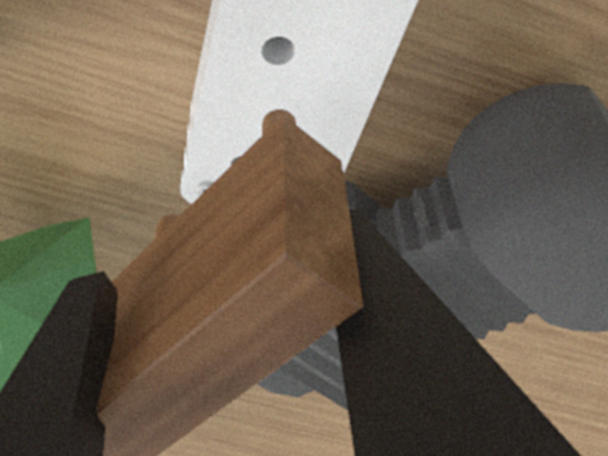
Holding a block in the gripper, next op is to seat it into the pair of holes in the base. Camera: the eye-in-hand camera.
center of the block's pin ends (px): (223, 176)
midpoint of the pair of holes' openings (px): (260, 113)
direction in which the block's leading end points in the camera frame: [0.08, -0.53, 0.84]
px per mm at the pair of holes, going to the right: 5.4
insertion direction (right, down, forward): [0.05, -0.67, 0.74]
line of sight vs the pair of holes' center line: 38 degrees
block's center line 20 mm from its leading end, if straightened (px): (217, 271)

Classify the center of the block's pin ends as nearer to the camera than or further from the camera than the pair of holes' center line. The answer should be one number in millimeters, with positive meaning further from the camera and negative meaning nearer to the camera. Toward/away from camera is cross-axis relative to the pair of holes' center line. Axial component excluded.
0.4

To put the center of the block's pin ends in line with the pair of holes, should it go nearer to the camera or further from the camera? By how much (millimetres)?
0.4 mm nearer

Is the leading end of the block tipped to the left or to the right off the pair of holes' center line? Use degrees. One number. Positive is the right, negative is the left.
1

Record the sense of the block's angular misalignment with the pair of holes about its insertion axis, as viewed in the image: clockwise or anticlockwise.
clockwise

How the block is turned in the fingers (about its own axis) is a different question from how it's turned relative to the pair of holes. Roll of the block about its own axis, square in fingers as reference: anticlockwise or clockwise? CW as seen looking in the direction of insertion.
anticlockwise

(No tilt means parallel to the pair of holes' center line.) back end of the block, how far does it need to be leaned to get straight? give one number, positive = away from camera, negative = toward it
+10°

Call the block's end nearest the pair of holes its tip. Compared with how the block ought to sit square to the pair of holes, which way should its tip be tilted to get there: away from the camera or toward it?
Toward it
